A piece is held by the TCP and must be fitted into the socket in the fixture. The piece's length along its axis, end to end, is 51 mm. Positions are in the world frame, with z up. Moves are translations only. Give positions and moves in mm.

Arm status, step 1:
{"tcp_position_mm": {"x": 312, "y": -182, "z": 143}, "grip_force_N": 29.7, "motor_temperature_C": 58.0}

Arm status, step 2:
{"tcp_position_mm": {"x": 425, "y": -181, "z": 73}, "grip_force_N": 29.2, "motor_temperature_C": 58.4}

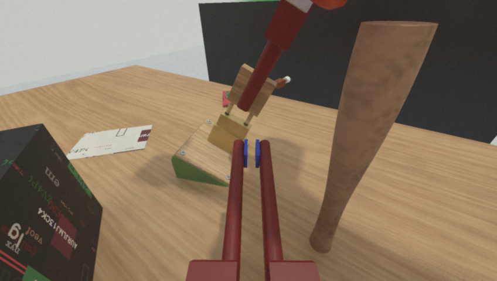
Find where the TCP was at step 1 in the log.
{"x": 312, "y": -182, "z": 143}
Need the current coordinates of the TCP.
{"x": 425, "y": -181, "z": 73}
